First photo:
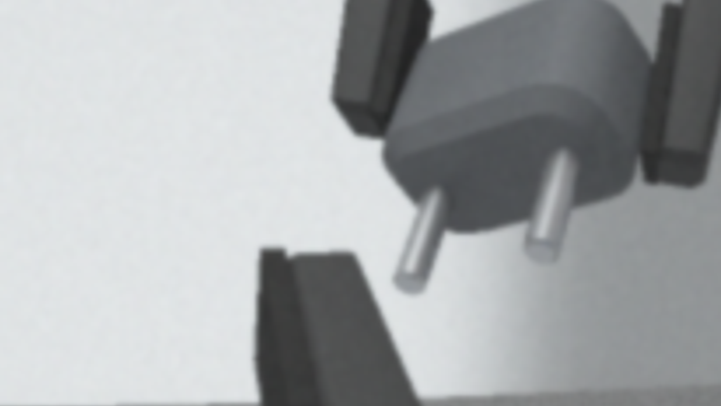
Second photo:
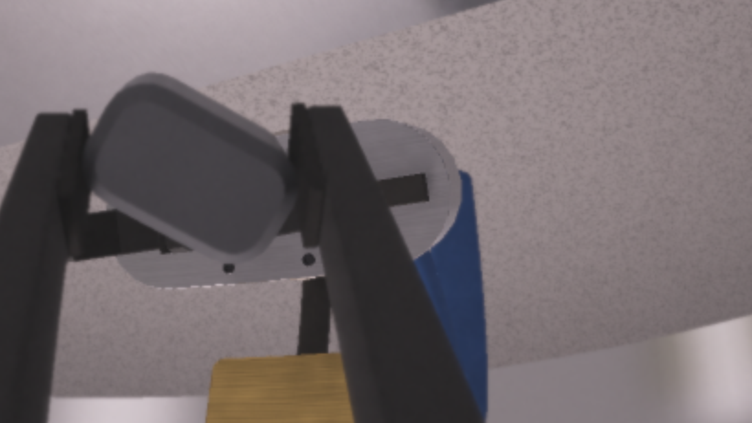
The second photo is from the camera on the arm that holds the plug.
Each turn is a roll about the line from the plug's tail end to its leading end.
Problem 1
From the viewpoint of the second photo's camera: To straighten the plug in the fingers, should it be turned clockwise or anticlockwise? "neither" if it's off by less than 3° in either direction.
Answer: Anticlockwise

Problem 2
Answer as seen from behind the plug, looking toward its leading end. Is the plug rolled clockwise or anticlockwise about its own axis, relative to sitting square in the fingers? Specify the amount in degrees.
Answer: Clockwise, 31°

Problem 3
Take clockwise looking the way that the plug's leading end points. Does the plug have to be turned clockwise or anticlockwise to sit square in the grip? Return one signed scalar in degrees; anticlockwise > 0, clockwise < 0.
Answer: 31
